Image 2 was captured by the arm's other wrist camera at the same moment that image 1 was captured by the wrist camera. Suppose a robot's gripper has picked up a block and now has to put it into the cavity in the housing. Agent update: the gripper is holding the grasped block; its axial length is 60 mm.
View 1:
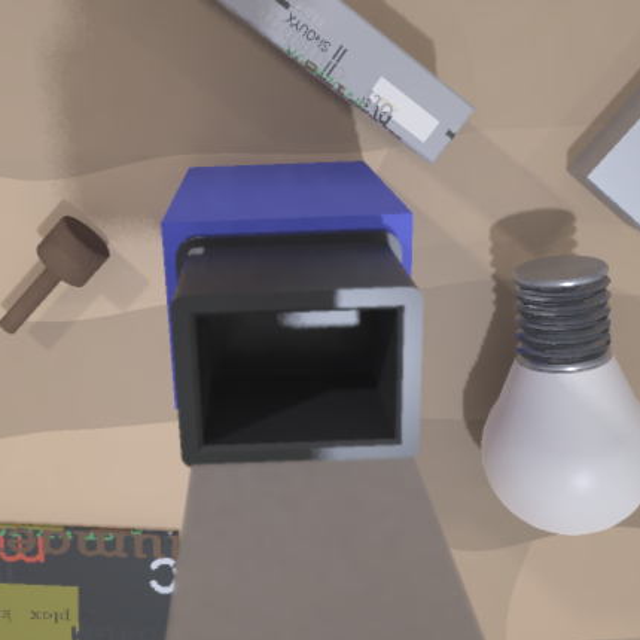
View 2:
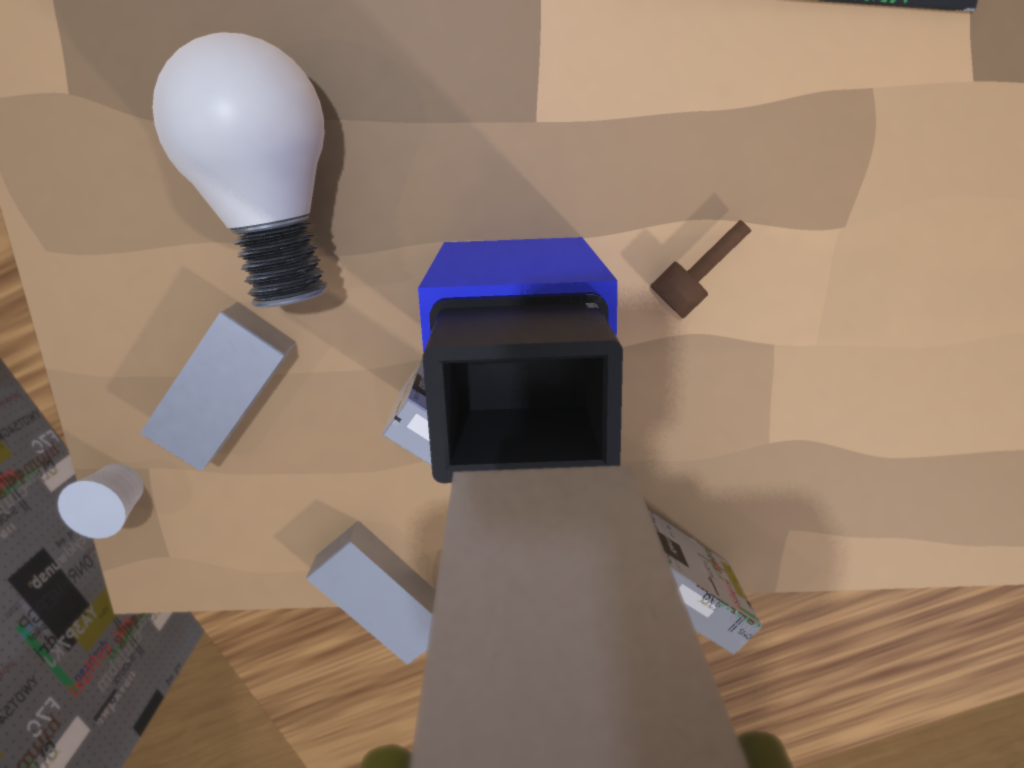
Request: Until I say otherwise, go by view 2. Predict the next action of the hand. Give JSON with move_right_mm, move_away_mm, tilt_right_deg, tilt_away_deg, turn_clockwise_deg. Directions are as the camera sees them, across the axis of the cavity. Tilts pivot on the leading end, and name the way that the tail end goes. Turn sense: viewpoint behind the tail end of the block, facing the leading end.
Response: {"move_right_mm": -1.6, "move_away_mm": 0.8, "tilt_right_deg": 0, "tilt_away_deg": 0, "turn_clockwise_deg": 0}
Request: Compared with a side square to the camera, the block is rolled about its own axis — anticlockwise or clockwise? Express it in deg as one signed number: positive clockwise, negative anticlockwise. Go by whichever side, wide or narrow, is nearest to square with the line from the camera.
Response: 4
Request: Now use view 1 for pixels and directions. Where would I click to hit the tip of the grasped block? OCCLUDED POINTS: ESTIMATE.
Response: (303, 519)
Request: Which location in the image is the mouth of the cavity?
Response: (298, 381)
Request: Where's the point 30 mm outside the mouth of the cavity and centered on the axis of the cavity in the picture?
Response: (309, 464)
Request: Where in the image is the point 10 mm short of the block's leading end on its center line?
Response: (308, 567)
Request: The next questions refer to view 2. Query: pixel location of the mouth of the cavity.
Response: (524, 414)
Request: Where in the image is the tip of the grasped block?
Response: (542, 514)
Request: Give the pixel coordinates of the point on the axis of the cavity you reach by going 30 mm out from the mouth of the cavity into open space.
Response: (529, 482)
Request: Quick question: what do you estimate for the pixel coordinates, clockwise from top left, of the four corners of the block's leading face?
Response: (457, 473), (626, 467), (623, 554), (463, 560)
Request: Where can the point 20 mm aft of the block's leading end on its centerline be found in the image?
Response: (551, 599)
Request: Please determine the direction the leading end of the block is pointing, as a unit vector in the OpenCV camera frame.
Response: [-0.01, -0.34, 0.94]
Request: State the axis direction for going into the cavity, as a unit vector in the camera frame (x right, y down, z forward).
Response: [-0.01, -0.34, 0.94]
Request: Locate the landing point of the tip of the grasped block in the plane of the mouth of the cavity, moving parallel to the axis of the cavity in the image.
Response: (531, 410)
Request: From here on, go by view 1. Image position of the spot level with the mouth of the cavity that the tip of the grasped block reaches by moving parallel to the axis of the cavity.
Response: (289, 386)
